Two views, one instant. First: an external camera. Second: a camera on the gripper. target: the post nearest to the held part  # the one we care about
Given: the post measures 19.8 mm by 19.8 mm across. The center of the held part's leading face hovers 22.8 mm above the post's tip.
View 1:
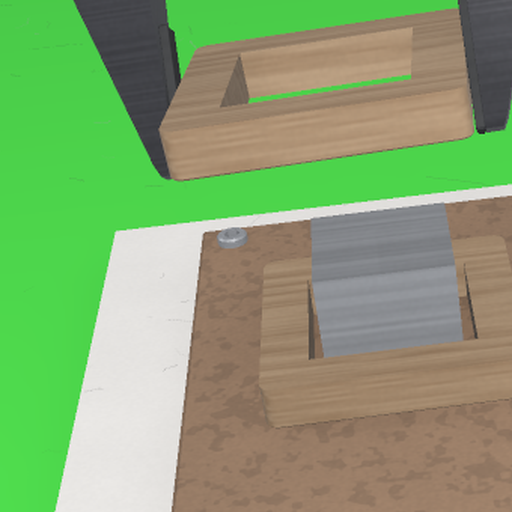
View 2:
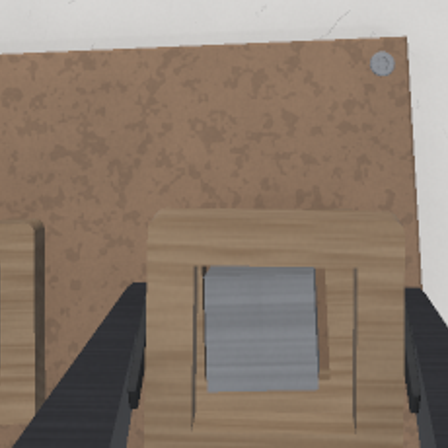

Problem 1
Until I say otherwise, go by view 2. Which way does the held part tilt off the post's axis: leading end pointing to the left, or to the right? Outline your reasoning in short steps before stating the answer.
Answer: Leading end at [274, 332]
10 mm back along its center line: [274, 360]
If it were straight, that would be at [270, 353]
The difference has a component of 3.9 px to the right
At about 7.08 px/mm, that's 3.9 / 7.08 = 0.6 mm
Its back end leans asin(0.6 / 10) = 3° that way, so its leading end points to the left
Final answer: left
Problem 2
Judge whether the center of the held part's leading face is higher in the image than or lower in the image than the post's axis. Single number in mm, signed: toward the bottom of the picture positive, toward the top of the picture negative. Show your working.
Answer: Leading end at [274, 332], post at [260, 332]
Gap along the axis ≈ 22.8 mm
Pushed straight on, it lands at [282, 295]
Its miss has a component of 37.3 px toward the top of the picture
Scale that way ≈ 5.81 px/mm
Offset = 37.3 / 5.81 = 6.4 mm
Final answer: -6.4
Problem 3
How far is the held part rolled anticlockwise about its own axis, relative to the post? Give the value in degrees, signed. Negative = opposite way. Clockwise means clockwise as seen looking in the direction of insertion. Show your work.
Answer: Across its leading end, its midline runs from [152, 331] to [397, 334]
Matched to the post, that would run from [152, 338] to [397, 327]
So it's rolled about 3° clockwise
Final answer: -3
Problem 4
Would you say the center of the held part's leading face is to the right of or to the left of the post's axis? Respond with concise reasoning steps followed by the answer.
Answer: Leading end at [274, 332], post at [260, 332]
Gap along the axis ≈ 22.8 mm
Pushed straight on, it lands at [282, 295]
Its miss has a component of 22.1 px to the right
Scale that way ≈ 5.57 px/mm
Offset = 22.1 / 5.57 = 4.0 mm
Final answer: right
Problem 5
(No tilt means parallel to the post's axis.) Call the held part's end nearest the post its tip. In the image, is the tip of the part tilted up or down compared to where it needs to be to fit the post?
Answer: up
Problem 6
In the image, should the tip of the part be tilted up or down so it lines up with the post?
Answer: down
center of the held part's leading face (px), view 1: [330, 112]
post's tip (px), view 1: [380, 240]
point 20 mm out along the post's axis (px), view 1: [363, 110]
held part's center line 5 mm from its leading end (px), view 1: [322, 76]
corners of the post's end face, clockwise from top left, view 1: [311, 218], [444, 202], [455, 265], [311, 282]
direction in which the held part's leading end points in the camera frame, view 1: [0.14, 0.88, 0.46]
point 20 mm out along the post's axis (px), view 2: [250, 370]
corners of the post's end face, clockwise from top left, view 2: [203, 277], [313, 274], [318, 390], [207, 392]
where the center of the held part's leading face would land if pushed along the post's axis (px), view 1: [352, 265]
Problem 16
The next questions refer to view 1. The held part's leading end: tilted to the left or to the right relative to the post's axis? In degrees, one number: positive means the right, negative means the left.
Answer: 3
